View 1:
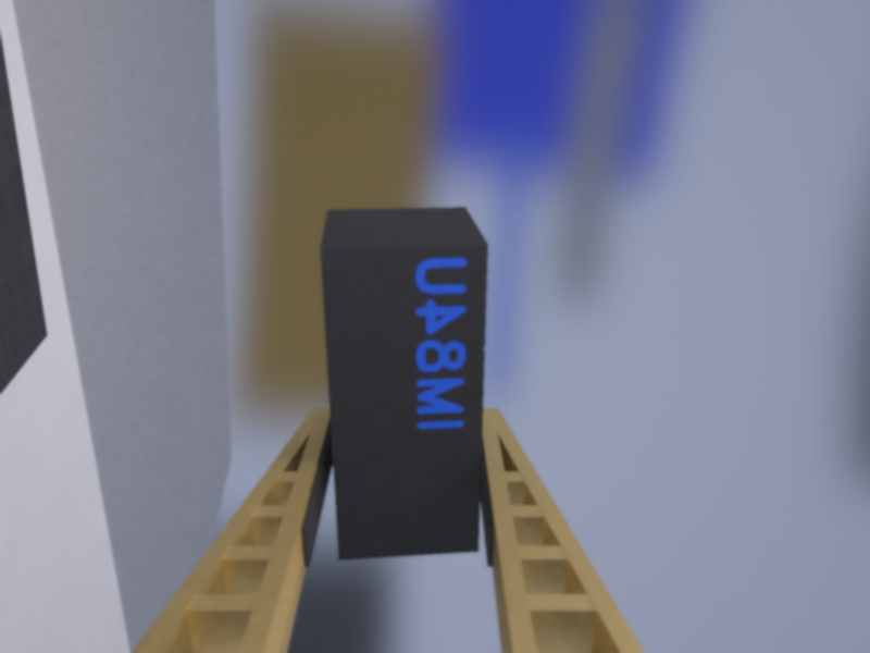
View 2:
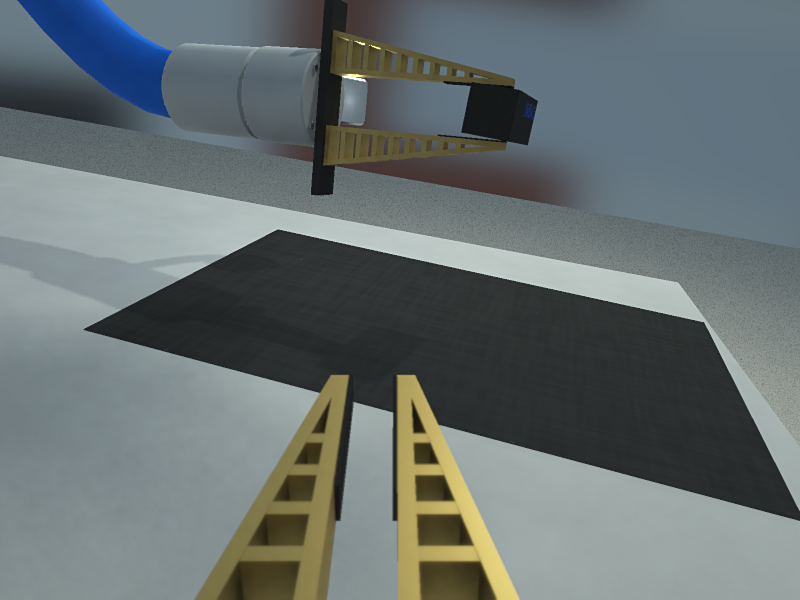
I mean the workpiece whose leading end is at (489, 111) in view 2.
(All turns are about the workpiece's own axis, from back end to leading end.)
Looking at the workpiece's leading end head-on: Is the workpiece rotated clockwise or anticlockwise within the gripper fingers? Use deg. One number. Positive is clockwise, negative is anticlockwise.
5
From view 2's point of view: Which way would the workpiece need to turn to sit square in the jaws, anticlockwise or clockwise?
anticlockwise
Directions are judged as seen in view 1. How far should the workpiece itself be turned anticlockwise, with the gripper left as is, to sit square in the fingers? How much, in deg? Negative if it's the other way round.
-5
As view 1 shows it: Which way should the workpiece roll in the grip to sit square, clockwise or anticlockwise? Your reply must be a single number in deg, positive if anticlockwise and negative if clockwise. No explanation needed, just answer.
-5
